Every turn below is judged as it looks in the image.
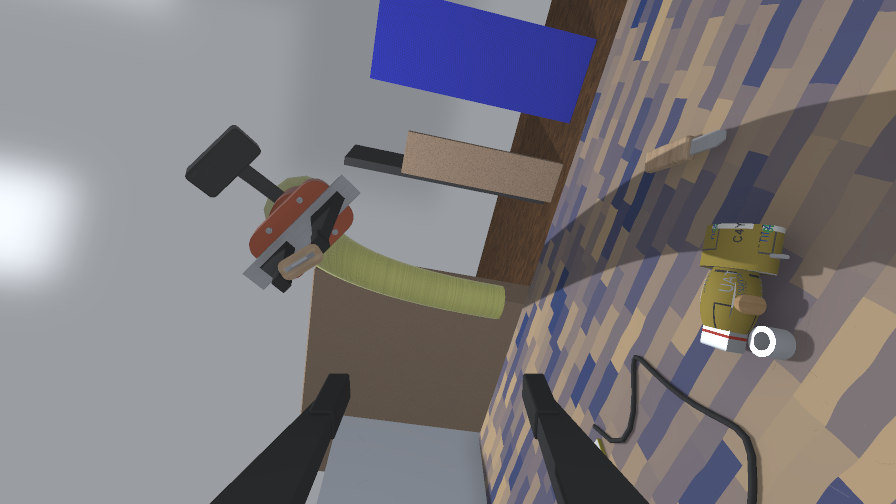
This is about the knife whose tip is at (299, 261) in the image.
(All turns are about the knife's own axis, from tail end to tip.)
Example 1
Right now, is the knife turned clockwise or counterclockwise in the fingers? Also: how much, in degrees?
14° clockwise
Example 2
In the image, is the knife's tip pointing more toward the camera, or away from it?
toward
